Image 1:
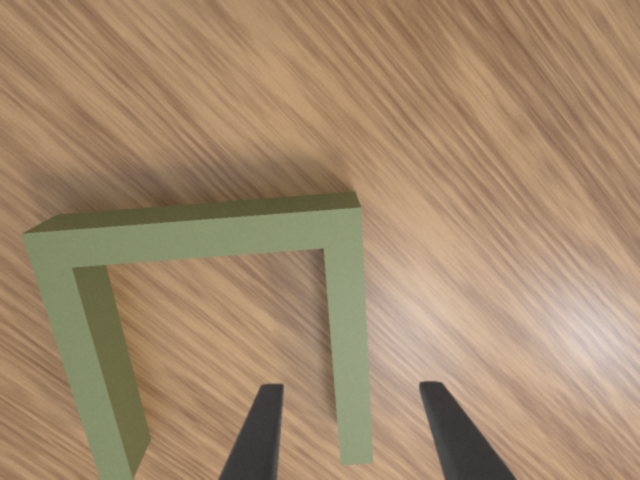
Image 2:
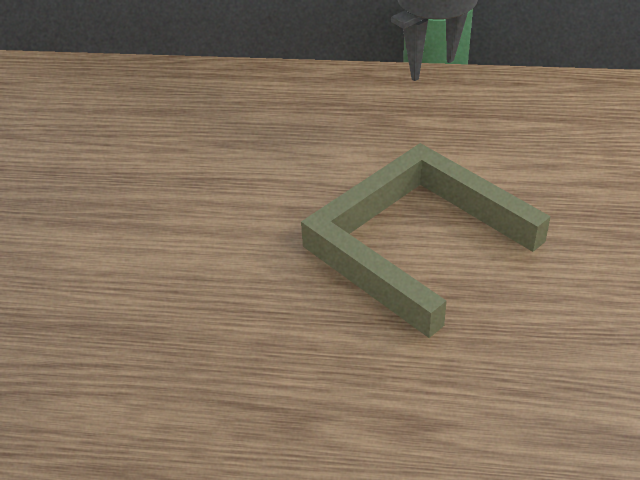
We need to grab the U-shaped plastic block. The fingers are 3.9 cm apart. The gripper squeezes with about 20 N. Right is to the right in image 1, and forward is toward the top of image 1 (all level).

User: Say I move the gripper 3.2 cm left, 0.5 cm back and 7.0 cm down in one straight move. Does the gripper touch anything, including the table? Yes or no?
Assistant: No

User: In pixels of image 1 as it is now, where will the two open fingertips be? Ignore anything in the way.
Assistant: (219, 294) and (309, 293)

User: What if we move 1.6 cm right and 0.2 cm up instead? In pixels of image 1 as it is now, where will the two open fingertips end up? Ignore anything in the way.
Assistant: (339, 392) and (476, 390)

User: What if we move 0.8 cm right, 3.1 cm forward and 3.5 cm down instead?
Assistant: (312, 243) and (427, 241)

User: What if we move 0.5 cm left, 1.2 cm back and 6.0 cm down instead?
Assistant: (281, 318) and (373, 317)

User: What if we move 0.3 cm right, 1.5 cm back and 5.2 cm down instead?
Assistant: (299, 334) and (395, 333)
